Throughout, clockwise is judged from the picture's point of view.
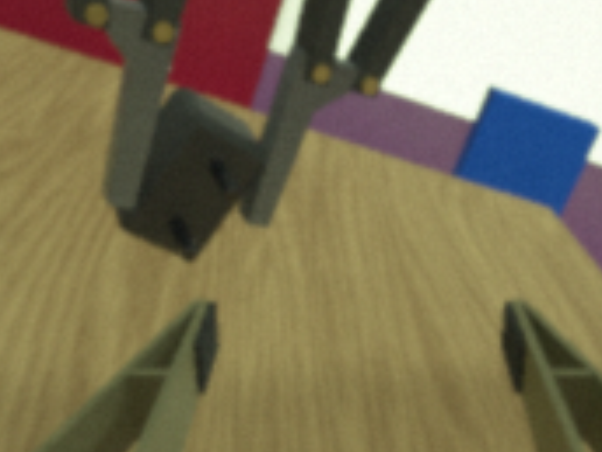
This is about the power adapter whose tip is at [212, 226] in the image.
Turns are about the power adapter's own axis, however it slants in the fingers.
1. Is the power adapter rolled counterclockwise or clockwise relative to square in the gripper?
Clockwise
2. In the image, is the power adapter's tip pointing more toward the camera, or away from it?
Toward
